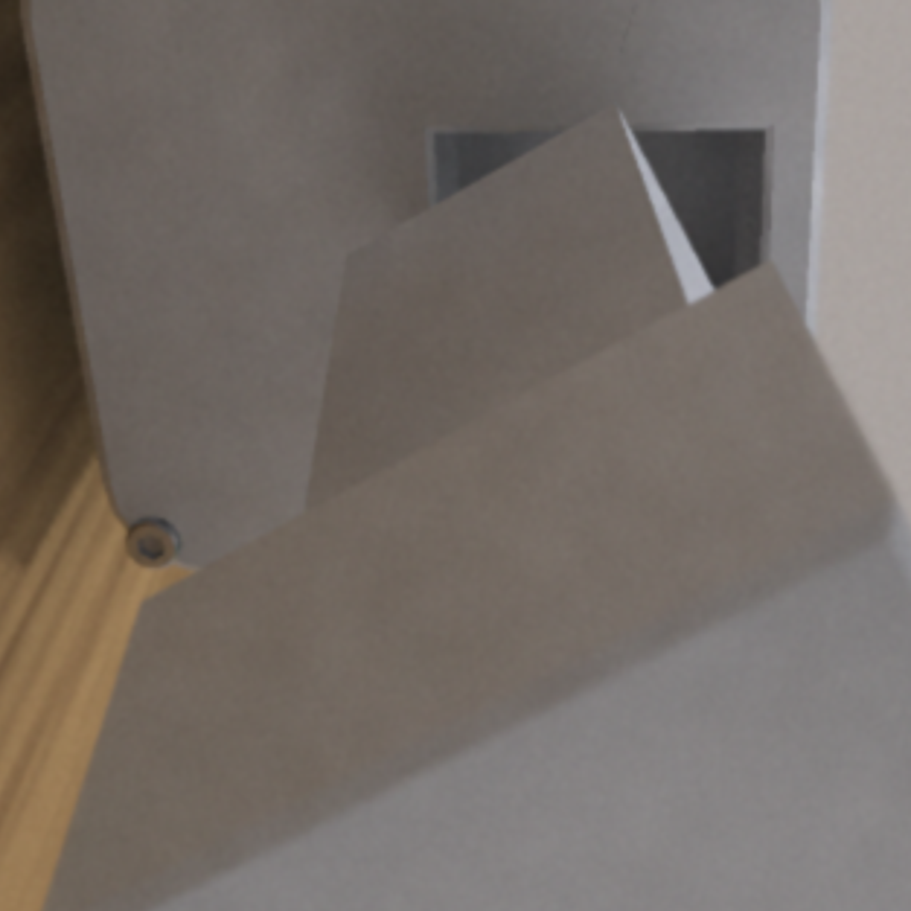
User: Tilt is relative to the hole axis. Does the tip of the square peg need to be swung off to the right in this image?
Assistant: Yes.
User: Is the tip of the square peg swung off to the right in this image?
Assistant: No.
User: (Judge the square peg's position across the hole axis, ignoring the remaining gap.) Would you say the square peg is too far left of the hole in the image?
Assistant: Yes
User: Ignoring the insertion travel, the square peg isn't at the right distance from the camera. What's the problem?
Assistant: It's too close to the camera.
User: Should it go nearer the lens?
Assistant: No
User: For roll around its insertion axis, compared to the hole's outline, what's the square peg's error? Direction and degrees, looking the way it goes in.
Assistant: Counterclockwise 27.8°
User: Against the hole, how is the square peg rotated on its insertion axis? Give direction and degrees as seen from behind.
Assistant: Anticlockwise 27.8°
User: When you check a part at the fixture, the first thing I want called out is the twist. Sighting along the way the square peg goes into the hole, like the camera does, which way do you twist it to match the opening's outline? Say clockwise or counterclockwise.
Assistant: clockwise
